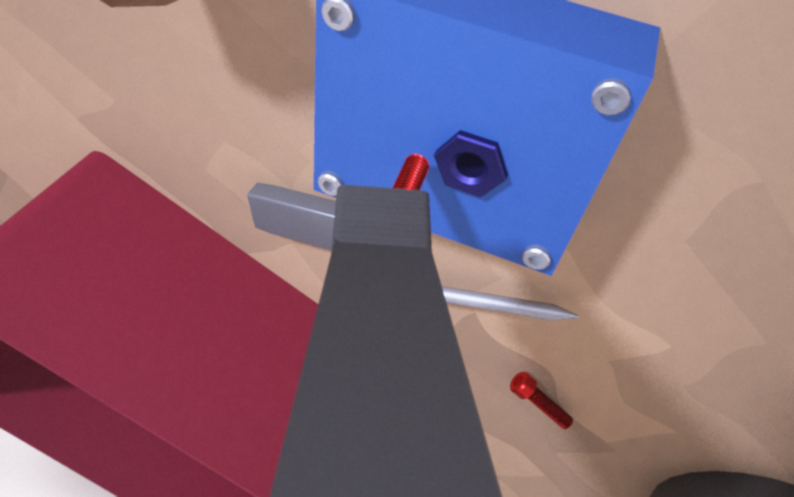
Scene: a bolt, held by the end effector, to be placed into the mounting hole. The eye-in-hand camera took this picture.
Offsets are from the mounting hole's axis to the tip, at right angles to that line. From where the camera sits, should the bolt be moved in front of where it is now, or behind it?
in front

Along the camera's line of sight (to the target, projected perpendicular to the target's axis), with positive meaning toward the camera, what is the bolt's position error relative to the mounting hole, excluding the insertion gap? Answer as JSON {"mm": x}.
{"mm": -4}

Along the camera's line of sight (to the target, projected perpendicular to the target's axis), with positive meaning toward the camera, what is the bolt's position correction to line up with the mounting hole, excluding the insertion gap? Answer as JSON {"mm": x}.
{"mm": 4}

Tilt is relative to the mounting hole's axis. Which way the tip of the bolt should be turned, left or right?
It should be turned to the right.

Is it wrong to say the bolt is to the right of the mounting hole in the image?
Yes

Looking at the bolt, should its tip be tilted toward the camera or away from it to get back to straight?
away

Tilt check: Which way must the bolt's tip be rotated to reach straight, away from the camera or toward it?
The tip must be rotated 4° away from the camera.
